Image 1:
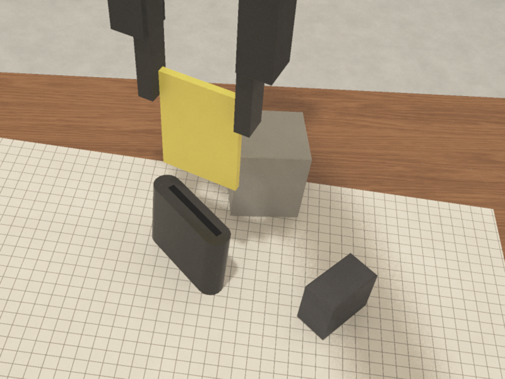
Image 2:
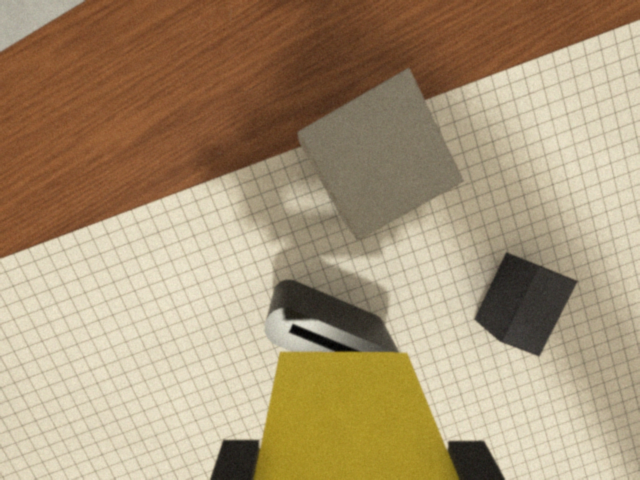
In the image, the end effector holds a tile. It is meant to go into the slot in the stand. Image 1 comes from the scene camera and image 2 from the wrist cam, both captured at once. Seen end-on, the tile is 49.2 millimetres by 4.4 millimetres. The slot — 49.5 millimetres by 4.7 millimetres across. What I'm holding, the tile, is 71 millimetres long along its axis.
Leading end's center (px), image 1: [200, 174]
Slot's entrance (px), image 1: [194, 209]
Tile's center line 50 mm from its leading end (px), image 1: [200, 112]
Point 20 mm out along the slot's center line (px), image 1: [196, 187]
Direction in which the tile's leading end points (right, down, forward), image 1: [-0.06, 0.67, 0.74]
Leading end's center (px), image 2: [343, 356]
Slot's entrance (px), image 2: [341, 348]
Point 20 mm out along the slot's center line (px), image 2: [345, 369]
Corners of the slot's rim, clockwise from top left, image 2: [292, 323], [393, 364], [388, 373], [288, 332]
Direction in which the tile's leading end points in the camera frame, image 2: [-0.01, -0.24, 0.97]
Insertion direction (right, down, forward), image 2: [-0.05, -0.18, 0.98]
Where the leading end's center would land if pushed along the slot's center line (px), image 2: [338, 333]
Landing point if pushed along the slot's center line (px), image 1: [198, 201]

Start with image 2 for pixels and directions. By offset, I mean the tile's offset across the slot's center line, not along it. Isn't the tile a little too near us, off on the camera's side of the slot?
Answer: Yes

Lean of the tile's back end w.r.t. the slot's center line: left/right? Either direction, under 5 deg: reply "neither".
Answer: neither

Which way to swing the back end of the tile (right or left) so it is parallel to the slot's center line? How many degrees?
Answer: Right, 3 deg

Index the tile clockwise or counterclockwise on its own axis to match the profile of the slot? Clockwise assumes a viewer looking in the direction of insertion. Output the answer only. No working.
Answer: Clockwise

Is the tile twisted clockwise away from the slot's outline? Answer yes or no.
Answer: No

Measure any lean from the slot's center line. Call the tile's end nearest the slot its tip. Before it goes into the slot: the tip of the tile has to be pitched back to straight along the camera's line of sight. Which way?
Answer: Away from the lens

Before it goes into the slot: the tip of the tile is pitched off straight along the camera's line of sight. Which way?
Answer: Toward the lens

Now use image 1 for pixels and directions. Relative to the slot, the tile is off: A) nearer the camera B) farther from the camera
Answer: B

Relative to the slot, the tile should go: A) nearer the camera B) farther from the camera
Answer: A

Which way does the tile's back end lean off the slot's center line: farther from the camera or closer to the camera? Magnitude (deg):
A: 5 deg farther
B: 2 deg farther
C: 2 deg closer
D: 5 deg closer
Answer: C

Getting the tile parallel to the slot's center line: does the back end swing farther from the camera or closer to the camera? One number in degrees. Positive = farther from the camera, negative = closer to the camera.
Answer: 2

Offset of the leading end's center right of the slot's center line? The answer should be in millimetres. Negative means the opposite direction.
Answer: 1.8

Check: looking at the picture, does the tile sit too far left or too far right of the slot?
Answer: Too far right

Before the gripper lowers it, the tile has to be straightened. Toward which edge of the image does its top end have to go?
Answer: Right

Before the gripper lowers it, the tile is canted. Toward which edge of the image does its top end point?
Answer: Left
